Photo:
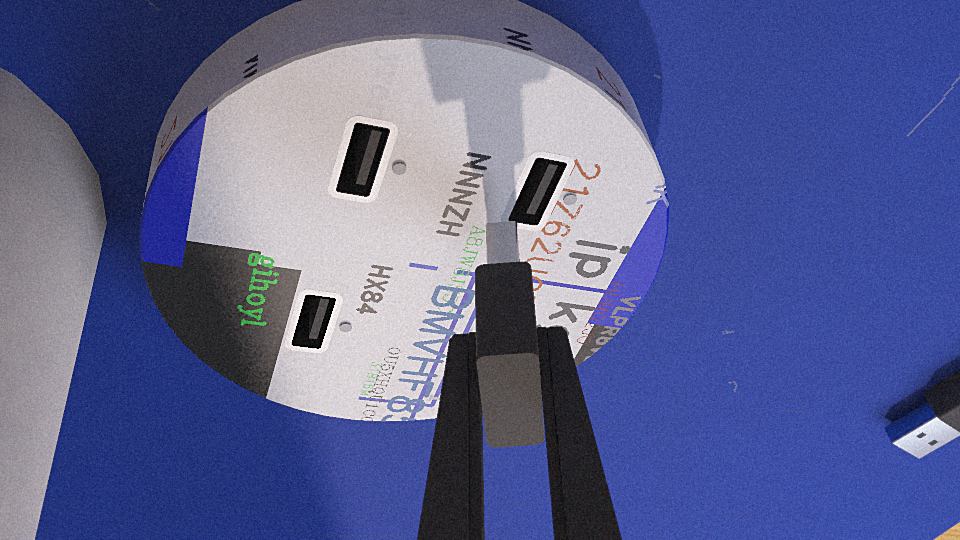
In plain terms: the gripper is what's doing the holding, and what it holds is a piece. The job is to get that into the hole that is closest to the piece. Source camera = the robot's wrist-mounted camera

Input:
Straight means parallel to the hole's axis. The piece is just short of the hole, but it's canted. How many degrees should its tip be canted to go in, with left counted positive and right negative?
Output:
+4.8°

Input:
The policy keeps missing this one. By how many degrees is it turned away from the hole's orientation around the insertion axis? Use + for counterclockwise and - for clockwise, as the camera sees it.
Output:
23.0°

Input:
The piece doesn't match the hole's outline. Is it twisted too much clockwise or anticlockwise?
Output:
anticlockwise

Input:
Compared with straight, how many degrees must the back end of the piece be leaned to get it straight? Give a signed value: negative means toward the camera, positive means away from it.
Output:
+7.2°

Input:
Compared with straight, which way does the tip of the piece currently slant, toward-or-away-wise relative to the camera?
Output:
Away from the camera

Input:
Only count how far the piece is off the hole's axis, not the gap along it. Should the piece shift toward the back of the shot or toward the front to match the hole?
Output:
Toward the front

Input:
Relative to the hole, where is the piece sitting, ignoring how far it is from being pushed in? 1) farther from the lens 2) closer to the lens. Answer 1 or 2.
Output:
1

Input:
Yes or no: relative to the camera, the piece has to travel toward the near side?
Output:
Yes

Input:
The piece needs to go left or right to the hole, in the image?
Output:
Right

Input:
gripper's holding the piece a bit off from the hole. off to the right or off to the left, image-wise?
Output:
to the left
